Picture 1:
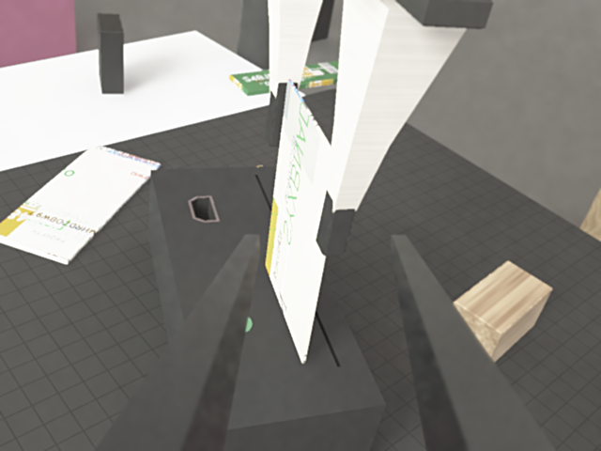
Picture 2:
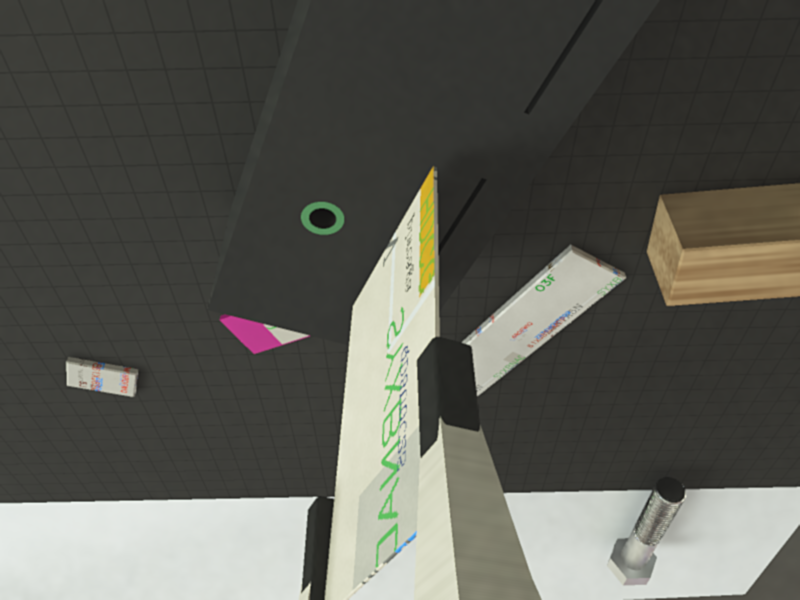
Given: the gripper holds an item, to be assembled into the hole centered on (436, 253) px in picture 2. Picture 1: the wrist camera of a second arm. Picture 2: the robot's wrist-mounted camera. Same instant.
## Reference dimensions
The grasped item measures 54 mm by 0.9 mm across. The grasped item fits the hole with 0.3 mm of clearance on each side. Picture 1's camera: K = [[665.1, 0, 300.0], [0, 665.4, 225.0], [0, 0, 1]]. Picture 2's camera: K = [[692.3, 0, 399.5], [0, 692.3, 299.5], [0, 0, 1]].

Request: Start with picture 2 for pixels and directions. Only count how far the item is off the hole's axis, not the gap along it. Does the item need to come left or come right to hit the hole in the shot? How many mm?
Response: Right, 12.1 mm

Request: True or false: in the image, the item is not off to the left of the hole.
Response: False

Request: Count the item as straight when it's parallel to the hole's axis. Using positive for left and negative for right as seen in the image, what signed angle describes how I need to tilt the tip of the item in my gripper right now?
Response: 2.3°

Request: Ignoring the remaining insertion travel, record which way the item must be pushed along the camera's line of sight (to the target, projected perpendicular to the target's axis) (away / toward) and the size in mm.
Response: Away, 7.1 mm

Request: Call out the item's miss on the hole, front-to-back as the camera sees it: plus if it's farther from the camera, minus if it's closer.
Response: -7.1 mm

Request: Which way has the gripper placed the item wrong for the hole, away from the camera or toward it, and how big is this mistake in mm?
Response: Toward the camera, 7.1 mm.
